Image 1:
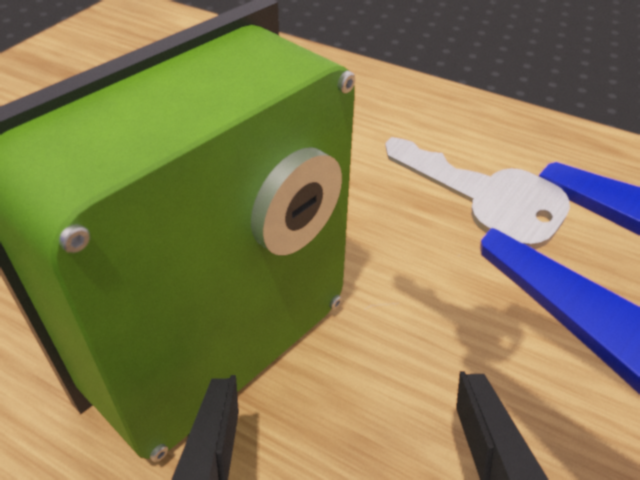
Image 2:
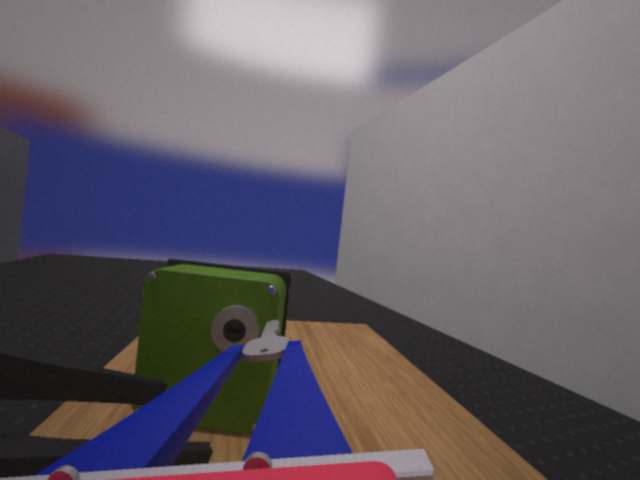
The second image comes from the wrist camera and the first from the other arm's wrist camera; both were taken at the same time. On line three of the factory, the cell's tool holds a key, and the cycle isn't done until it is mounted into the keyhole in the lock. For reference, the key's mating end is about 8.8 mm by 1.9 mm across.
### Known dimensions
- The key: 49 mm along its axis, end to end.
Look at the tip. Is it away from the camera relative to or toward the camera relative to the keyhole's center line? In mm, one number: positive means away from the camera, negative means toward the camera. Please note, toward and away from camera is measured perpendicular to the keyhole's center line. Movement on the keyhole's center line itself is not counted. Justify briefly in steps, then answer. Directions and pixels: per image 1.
Image 1: tip at (388, 142), keyhole at (304, 206)
Image 2: tip at (275, 321), keyhole at (234, 330)
Let g be the gap along the axis, d the offset away from image 1's camera, and s the offset downward in image 1
s ≈ -26.2 mm
In image 1 it looks 9.8 mm out along the axis: 0.86 g + 0.51 d + 0.05 s = 9.8
In image 2 it looks 13.8 mm across the axis (right is positive): 0.99 d - 0.15 s = 13.8
Solving: g = 7.0 mm, d = 10.0 mm
So: +10.0

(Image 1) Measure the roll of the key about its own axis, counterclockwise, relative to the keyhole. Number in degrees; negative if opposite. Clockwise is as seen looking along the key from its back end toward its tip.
+11

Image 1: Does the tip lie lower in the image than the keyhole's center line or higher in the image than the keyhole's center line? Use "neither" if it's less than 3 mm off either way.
Higher

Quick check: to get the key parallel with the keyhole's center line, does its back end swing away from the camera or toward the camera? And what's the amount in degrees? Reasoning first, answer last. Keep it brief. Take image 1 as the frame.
Tip at (388, 142)
30 mm back along its center line: (486, 191)
If it were straight, that would be at (483, 192)
The difference has a component of 2.5 px away from the camera
At about 1.25 px/mm, that's 2.5 / 1.25 = 2.0 mm
Its back end leans asin(2.0 / 30) = 4° that way, so its tip points toward the camera
So: 4° toward
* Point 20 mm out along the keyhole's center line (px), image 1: (361, 243)
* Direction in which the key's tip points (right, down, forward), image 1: [-0.78, -0.48, 0.41]
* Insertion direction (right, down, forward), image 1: [-0.73, -0.49, 0.47]
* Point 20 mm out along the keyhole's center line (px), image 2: (223, 342)
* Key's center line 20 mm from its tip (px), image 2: (271, 333)
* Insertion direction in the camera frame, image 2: [0.02, -0.01, 1.00]
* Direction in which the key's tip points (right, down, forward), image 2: [-0.05, -0.05, 1.00]
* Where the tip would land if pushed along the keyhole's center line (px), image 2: (277, 318)
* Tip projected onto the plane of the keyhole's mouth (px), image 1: (368, 132)

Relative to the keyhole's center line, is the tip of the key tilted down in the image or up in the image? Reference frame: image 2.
Up

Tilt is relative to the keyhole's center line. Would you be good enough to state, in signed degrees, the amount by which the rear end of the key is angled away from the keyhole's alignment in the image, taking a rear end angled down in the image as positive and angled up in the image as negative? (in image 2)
+2°

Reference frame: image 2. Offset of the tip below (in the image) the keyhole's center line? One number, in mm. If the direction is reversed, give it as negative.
-7.9

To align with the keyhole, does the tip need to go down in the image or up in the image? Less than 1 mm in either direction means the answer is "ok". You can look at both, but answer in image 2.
Down
